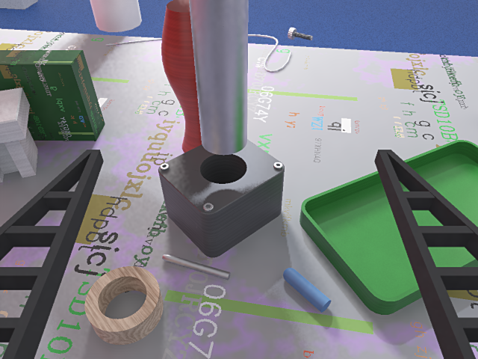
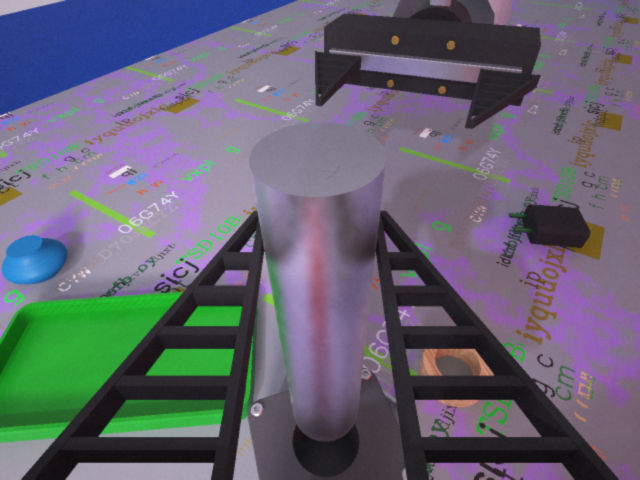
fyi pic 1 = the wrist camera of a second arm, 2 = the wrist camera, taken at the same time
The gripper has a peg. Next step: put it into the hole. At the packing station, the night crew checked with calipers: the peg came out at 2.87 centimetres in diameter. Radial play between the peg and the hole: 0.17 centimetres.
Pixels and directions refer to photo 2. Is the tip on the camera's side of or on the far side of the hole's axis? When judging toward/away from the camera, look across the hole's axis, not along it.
far side
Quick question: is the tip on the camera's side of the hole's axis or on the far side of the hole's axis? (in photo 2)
far side
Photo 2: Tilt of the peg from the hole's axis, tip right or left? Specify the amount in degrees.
0.7° right
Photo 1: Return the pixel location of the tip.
x=224, y=140
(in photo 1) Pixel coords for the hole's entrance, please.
x=223, y=167
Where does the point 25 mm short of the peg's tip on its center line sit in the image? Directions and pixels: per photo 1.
x=223, y=106
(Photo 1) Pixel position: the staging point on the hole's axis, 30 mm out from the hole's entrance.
x=221, y=131
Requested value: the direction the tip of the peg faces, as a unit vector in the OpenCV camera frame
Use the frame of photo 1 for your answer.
[0.01, 0.74, 0.67]
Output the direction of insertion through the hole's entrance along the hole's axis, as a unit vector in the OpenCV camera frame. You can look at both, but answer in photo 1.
[0.02, 0.74, 0.67]
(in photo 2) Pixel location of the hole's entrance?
x=325, y=439
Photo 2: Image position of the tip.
x=325, y=406
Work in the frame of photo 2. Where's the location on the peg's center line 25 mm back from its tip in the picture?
x=324, y=380
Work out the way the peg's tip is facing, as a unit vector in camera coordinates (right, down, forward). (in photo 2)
[0.02, 0.72, 0.70]
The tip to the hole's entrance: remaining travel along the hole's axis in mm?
26.1 mm
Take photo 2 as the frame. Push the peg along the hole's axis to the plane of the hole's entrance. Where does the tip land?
x=325, y=428
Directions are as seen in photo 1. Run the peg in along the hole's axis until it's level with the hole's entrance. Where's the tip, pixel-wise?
x=226, y=172
